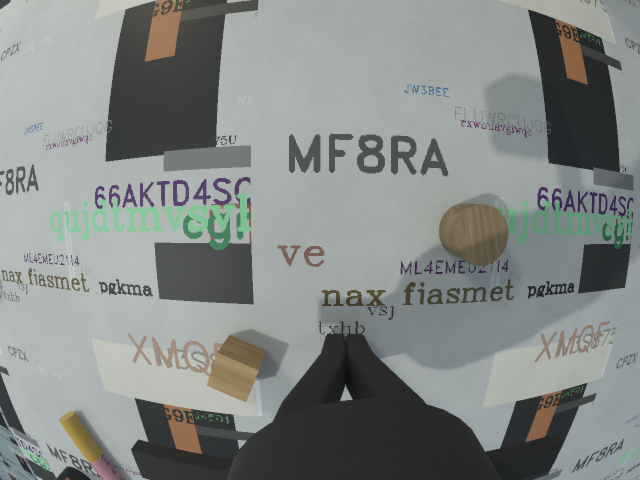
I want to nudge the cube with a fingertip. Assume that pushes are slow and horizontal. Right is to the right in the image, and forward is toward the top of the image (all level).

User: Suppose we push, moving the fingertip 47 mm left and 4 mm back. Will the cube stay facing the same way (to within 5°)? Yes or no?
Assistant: No

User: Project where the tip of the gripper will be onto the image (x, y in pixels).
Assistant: [250, 356]
